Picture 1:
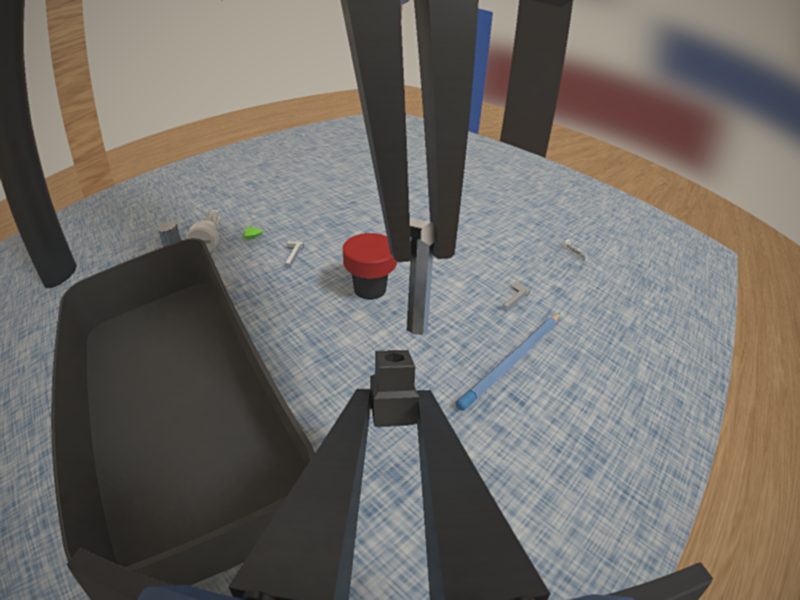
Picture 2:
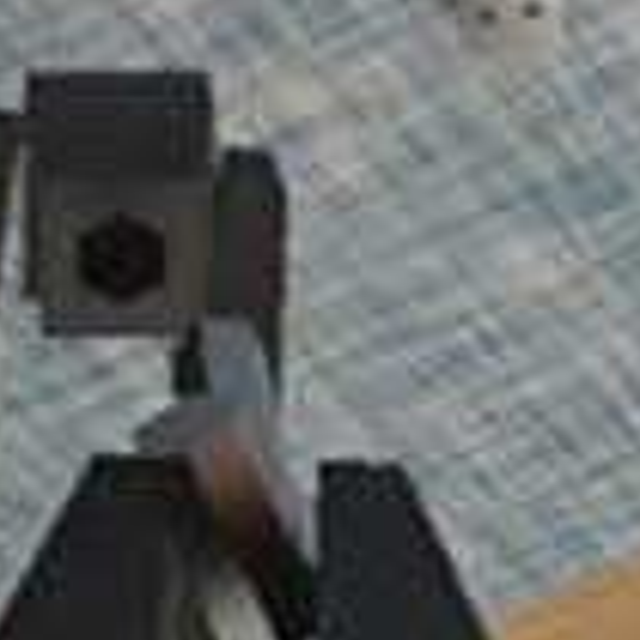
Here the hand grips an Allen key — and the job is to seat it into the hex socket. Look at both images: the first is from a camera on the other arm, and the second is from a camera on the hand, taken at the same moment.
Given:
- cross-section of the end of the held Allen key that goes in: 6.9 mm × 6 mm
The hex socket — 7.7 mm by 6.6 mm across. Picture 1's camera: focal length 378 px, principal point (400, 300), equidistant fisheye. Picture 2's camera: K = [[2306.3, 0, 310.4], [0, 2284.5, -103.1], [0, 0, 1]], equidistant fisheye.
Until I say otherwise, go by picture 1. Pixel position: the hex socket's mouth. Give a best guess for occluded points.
(394, 357)
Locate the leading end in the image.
(416, 331)
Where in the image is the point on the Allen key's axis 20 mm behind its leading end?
(420, 270)
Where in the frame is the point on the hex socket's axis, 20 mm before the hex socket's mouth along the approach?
(396, 300)
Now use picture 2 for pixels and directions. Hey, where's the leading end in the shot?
(216, 356)
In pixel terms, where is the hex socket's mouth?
(121, 260)
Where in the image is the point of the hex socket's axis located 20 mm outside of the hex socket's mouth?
(128, 371)
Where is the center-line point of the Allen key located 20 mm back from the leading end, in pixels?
(239, 488)
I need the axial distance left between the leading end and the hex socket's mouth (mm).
10.5
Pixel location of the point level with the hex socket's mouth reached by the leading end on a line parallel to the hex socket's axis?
(207, 299)
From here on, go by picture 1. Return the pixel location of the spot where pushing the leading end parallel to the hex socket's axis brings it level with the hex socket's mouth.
(415, 361)
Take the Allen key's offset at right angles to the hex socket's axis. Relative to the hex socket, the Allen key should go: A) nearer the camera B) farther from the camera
B
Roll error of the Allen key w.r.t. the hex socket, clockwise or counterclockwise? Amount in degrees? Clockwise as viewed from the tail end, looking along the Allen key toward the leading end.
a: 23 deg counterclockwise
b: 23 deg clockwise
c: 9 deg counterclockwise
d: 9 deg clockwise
a
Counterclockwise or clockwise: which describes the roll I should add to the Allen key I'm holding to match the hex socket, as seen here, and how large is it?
Clockwise, 23°.
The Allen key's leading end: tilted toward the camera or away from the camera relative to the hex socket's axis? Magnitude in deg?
1 deg away
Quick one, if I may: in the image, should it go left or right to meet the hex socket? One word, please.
left
